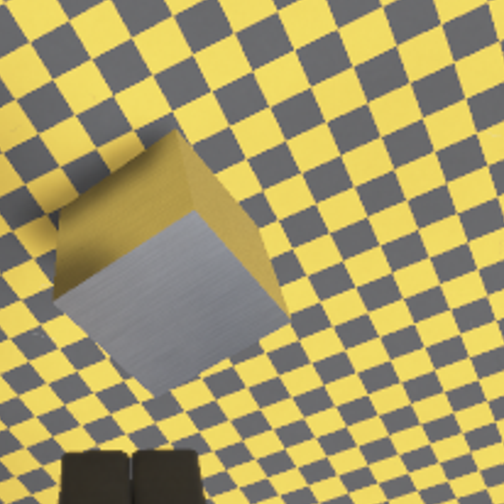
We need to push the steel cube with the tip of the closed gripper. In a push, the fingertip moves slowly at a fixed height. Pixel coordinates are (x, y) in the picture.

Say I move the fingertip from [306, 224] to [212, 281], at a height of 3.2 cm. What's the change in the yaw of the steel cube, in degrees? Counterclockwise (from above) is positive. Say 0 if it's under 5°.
-22
